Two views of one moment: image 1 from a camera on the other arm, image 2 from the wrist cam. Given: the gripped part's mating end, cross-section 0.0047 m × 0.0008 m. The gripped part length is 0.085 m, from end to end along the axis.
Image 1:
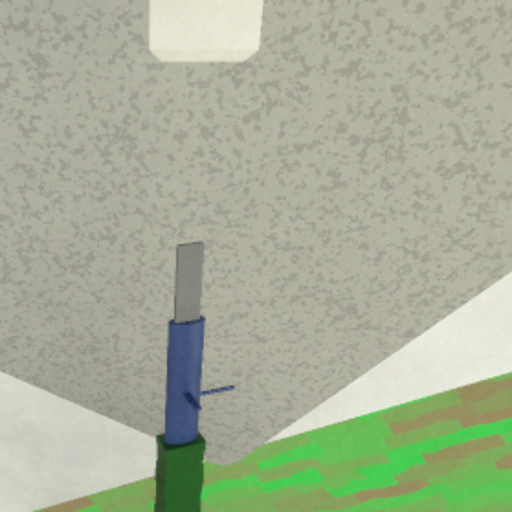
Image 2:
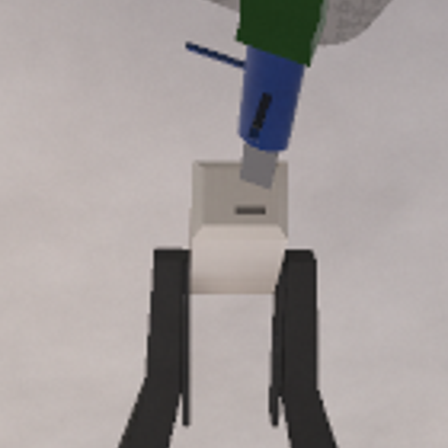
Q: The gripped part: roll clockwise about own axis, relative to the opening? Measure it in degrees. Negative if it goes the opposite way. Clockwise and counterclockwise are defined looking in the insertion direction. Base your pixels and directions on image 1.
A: 19
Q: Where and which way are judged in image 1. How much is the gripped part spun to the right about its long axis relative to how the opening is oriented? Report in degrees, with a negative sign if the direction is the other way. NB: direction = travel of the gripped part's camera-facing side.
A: 19
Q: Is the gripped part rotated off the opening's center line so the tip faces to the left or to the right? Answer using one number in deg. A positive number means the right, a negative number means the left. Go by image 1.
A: 0
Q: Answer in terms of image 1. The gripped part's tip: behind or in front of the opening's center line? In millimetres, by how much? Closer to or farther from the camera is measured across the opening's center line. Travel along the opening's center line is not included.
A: In front, 6 mm
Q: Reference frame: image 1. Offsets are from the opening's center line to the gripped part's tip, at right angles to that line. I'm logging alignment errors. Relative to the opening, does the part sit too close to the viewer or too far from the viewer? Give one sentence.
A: It sits too close to the viewer.
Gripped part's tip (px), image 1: (190, 243)
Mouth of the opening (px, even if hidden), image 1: (190, 58)
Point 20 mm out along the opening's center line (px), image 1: (184, 187)
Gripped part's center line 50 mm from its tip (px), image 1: (179, 473)
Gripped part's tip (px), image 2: (255, 182)
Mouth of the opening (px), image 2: (250, 209)
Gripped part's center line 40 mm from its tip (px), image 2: (279, 35)
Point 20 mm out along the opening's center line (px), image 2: (258, 159)
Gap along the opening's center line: 27 mm
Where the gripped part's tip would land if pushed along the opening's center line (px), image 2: (245, 247)
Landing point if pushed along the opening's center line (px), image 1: (199, 65)
